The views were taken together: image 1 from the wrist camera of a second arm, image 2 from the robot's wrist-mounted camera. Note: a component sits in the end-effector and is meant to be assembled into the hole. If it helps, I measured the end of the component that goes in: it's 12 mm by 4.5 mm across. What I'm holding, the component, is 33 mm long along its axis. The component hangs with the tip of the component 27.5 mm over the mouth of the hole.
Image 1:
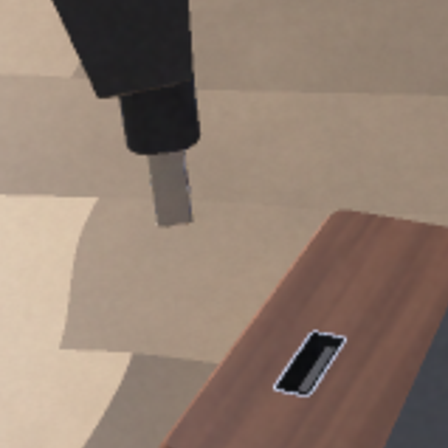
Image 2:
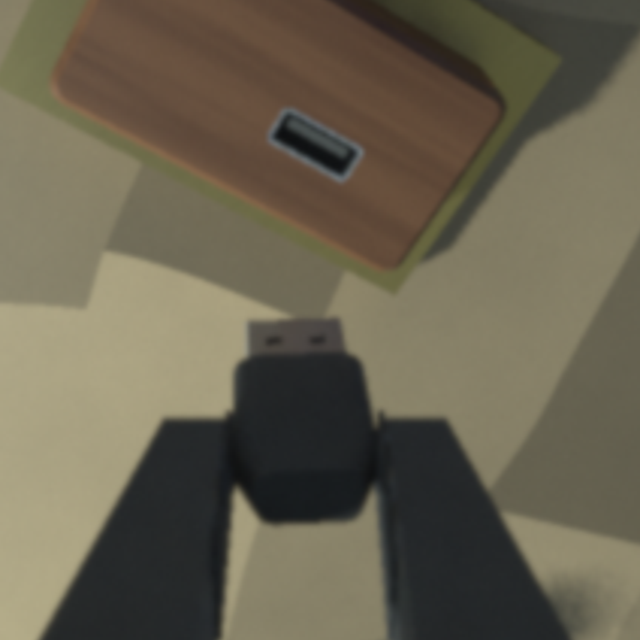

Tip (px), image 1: (173, 200)
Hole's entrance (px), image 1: (310, 363)
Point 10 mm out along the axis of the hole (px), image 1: (304, 306)
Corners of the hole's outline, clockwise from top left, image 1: (312, 332), (345, 338), (308, 395), (274, 389)
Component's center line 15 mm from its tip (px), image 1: (159, 103)
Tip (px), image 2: (293, 333)
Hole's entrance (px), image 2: (315, 144)
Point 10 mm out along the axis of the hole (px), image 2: (319, 170)
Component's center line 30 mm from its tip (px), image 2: (307, 480)
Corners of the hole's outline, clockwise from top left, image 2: (286, 109), (361, 151), (342, 179), (268, 138)
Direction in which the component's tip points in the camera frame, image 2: [-0.06, -0.45, 0.89]
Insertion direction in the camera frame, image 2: [-0.05, -0.45, 0.89]
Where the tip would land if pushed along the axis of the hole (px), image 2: (287, 241)
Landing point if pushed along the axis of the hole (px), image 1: (197, 363)
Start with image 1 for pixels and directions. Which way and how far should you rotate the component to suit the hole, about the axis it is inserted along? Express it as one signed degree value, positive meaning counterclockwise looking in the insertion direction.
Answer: -31°
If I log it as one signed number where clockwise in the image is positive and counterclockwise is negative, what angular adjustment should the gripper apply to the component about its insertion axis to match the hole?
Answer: 31°
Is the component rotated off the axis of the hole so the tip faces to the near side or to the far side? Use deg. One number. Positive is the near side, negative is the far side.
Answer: -1
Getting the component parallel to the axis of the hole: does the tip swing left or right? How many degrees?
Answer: 0°
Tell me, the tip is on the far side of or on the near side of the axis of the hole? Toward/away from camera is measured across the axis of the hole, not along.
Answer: Far side
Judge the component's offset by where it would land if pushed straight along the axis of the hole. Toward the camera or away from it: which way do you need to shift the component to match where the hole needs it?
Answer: Toward
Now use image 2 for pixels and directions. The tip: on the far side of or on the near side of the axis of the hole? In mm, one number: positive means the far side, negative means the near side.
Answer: 14.7
